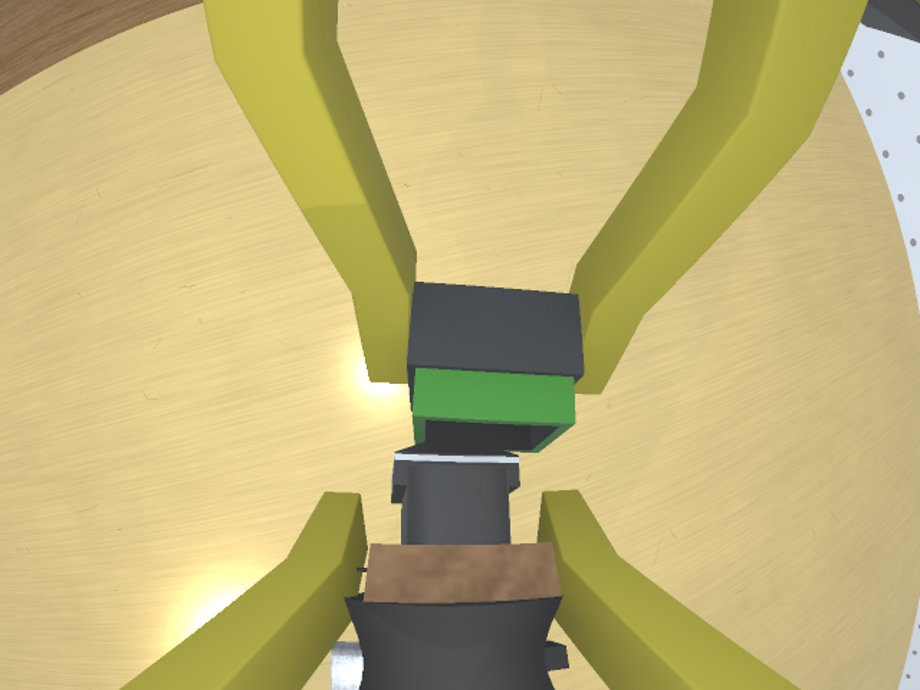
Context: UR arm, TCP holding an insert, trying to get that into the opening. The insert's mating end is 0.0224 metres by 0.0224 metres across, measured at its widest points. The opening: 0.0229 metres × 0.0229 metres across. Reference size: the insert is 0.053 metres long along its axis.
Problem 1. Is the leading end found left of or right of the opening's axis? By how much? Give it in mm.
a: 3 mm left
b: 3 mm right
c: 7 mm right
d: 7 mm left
d
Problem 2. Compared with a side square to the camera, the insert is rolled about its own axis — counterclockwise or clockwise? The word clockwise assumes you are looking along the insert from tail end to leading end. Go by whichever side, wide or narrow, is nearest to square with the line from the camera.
clockwise
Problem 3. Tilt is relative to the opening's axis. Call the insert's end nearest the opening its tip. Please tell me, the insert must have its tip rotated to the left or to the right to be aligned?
To the right.
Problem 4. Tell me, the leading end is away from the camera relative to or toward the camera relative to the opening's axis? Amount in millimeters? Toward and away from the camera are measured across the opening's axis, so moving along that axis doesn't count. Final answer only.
7 mm away
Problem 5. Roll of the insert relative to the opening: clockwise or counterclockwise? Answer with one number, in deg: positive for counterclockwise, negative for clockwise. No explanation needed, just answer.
-5
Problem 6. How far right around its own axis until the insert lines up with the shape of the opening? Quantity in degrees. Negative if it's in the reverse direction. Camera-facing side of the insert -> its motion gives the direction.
-5
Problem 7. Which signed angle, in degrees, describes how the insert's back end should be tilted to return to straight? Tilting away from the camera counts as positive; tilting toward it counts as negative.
+4°
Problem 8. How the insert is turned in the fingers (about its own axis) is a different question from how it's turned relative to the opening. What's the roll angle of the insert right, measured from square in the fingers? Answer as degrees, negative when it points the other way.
8
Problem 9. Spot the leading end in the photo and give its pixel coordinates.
[449, 447]
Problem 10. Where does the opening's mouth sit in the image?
[485, 437]
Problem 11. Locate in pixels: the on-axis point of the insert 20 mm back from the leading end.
[449, 545]
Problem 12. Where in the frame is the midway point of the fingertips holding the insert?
[451, 524]
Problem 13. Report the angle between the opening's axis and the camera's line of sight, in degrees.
78
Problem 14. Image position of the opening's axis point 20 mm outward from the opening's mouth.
[482, 543]
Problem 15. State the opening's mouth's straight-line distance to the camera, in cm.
8.9 cm
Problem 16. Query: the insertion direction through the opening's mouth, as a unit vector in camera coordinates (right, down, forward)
[0.04, -0.92, 0.40]
